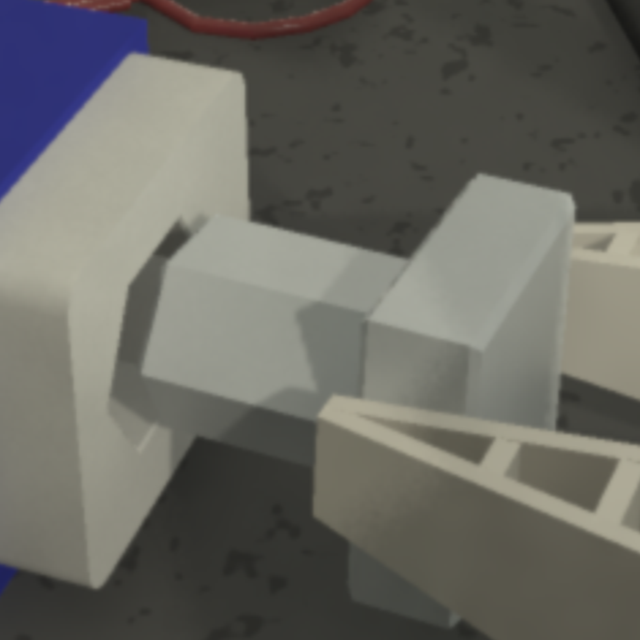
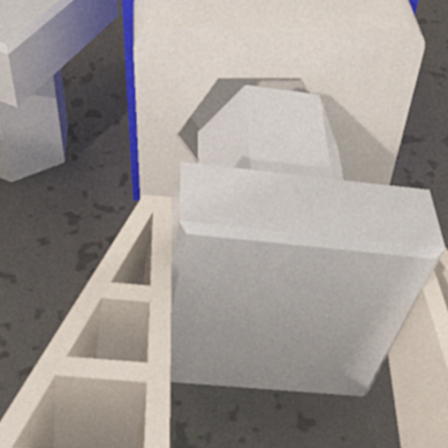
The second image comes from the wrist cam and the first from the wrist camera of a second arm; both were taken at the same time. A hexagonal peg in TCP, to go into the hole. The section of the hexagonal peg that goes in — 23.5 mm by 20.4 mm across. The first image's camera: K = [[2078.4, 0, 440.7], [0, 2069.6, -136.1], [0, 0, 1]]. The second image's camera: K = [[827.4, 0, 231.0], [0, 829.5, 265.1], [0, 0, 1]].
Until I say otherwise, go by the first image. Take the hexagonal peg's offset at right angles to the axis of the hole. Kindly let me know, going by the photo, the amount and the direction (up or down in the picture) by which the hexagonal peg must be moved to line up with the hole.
Down, 2.3 mm

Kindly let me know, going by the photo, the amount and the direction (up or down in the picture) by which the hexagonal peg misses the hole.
Up, 2.3 mm

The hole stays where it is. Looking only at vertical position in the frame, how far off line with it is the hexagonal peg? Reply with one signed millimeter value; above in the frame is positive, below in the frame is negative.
+2.3 mm

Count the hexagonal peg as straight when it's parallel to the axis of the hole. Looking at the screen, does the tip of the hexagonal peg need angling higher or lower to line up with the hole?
Lower

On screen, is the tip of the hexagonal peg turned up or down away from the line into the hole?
up

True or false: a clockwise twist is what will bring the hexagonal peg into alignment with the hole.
False

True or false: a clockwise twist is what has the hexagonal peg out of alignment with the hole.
True

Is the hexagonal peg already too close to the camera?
No

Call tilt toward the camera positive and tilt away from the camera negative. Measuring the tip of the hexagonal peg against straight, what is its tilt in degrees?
-1.9°

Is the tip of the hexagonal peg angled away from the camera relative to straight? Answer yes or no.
yes

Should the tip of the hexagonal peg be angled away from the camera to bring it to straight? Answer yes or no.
no
